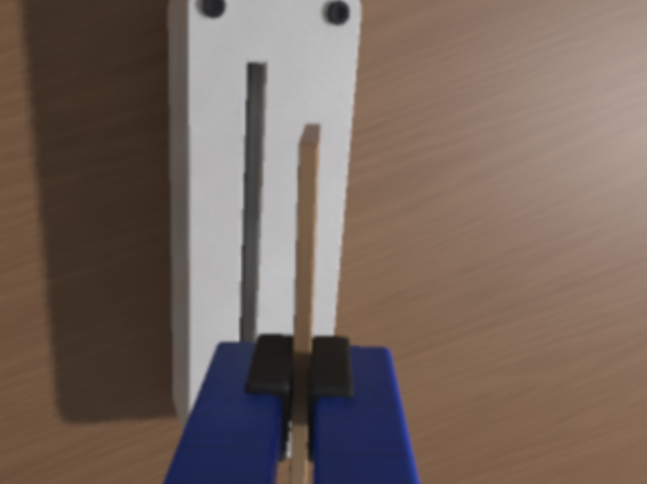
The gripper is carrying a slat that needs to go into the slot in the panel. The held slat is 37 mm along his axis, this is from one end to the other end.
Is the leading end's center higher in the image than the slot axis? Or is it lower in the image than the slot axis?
lower
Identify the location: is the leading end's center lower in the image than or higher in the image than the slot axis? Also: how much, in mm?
lower, 8.6 mm
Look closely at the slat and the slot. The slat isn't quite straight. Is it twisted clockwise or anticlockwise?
anticlockwise
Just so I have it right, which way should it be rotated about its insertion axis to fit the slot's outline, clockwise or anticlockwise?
Clockwise
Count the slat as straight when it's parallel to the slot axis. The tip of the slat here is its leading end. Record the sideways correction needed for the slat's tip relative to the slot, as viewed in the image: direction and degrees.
Left, 18°
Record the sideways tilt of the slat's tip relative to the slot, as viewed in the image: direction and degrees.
Right, 18°
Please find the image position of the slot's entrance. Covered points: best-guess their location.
[250, 227]
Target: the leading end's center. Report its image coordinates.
[306, 308]
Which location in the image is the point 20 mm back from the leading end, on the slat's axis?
[303, 344]
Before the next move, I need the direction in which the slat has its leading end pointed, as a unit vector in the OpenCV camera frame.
[0.08, -0.40, 0.91]
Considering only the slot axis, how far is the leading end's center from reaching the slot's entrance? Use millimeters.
35.1 mm
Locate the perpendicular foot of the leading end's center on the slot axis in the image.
[290, 268]
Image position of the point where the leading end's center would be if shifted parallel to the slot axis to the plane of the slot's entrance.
[265, 261]
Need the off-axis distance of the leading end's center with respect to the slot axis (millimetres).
9.3 mm
